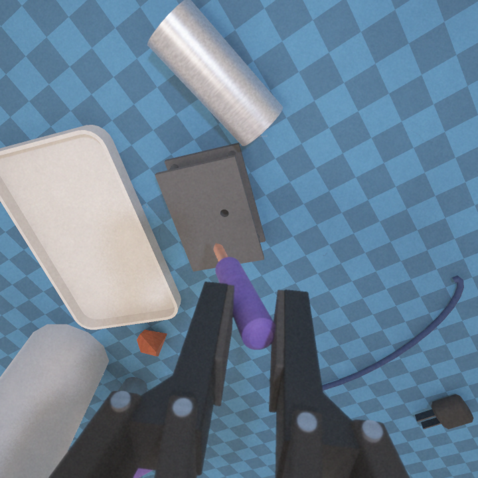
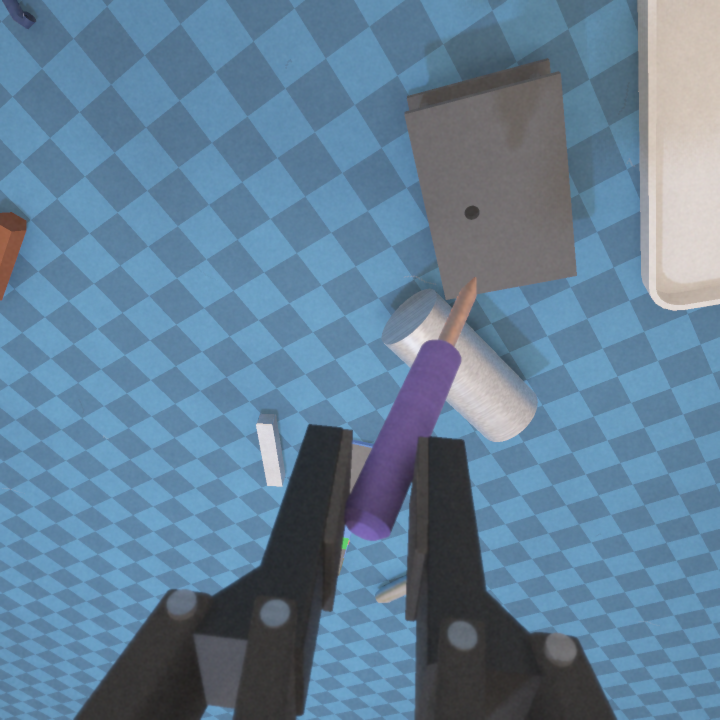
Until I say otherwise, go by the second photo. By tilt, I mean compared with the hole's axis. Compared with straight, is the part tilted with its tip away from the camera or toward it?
It's tilted with its tip toward the camera.

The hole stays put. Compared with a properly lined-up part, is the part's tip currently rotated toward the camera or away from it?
The tip is rotated 9° toward the camera.

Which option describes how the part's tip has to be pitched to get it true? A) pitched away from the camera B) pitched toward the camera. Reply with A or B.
A

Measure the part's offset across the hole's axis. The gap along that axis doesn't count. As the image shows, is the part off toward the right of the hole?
No

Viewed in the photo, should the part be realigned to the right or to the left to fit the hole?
Right

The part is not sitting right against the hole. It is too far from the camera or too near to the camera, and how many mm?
Too far from the camera, by 3.7 mm.

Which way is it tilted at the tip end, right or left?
right
